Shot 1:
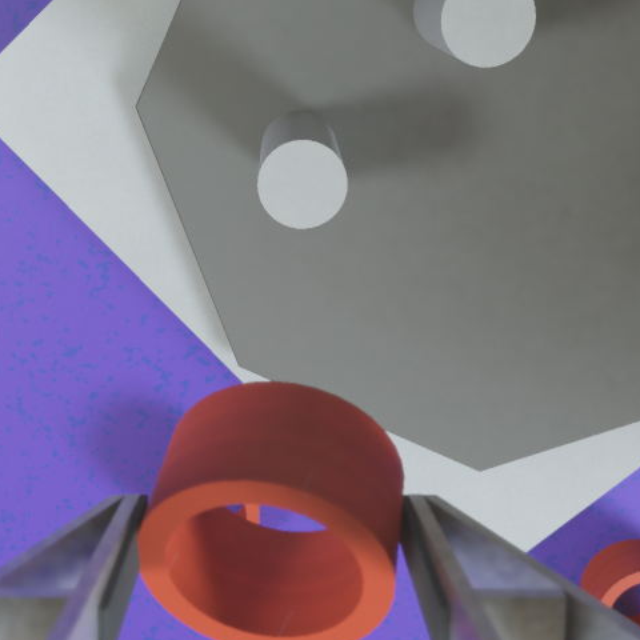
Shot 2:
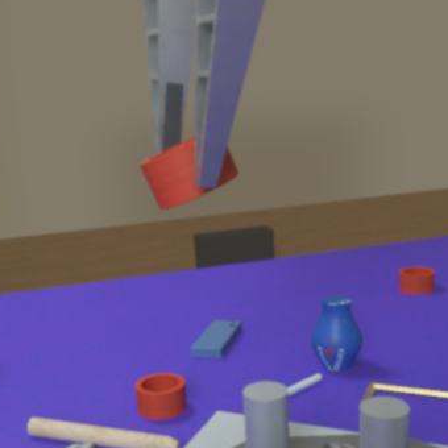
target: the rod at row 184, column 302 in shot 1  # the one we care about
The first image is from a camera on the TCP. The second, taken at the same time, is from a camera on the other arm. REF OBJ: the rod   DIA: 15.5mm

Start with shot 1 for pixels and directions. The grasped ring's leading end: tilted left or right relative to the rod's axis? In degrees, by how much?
right, 9°

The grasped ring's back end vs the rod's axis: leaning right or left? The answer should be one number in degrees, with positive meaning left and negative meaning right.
9

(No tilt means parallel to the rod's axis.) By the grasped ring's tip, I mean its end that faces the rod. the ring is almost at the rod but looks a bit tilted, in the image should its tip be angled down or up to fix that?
its tip should be angled down.

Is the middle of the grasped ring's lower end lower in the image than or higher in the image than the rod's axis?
lower

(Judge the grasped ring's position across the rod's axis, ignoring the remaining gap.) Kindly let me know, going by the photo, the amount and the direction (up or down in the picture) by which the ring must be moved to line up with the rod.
Up, 18.1 mm

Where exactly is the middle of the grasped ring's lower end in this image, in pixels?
[285, 469]

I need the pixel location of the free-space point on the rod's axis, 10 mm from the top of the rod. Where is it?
[303, 197]

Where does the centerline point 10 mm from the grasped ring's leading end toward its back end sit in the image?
[271, 537]

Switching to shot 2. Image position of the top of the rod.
[265, 390]

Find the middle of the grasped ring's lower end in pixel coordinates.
[199, 191]

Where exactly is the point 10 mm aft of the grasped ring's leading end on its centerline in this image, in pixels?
[185, 160]

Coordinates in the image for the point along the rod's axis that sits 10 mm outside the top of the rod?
[264, 364]

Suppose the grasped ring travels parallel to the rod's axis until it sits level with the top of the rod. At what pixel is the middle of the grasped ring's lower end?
[214, 399]

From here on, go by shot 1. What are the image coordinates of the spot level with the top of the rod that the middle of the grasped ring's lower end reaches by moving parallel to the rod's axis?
[283, 285]

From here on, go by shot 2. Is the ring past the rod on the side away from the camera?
No

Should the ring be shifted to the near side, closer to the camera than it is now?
No
